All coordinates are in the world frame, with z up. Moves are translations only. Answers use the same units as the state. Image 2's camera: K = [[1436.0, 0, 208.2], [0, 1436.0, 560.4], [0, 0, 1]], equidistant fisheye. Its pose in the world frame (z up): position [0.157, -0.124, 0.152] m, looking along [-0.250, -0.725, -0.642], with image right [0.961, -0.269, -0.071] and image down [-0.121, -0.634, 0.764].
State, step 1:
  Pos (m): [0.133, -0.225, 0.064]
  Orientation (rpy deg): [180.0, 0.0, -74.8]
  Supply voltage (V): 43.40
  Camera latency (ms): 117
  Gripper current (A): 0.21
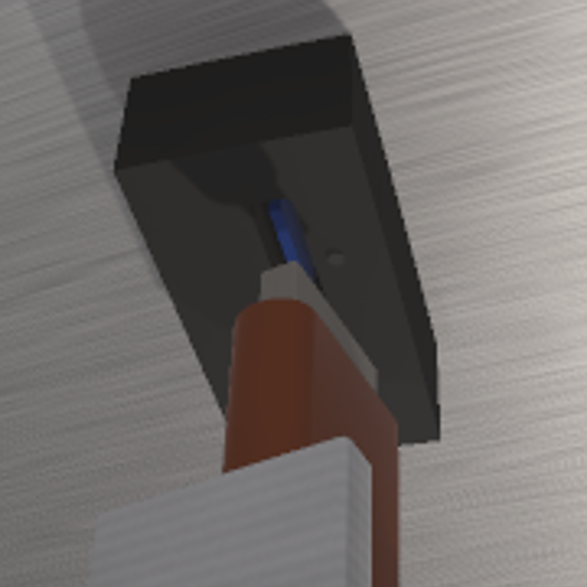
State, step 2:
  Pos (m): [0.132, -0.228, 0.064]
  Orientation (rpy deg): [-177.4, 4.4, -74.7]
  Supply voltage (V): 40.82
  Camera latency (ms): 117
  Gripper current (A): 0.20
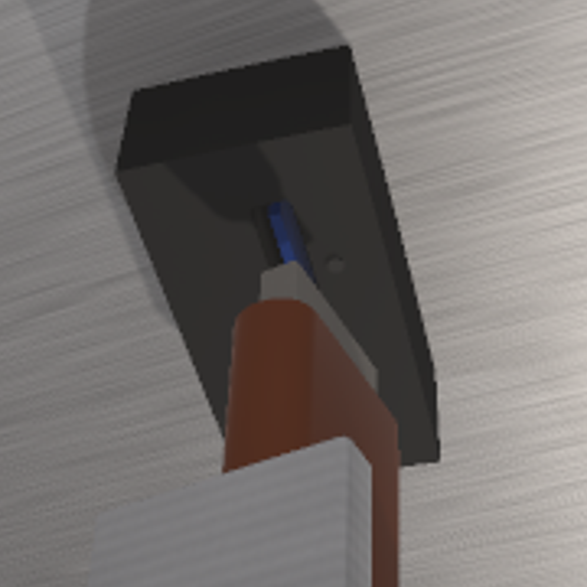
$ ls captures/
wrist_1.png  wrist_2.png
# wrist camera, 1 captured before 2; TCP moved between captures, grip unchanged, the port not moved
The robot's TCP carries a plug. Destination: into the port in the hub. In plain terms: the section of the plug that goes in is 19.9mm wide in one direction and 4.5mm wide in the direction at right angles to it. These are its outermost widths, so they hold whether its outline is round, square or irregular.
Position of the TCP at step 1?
[0.133, -0.225, 0.064]
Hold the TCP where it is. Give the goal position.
[0.132, -0.228, 0.064]
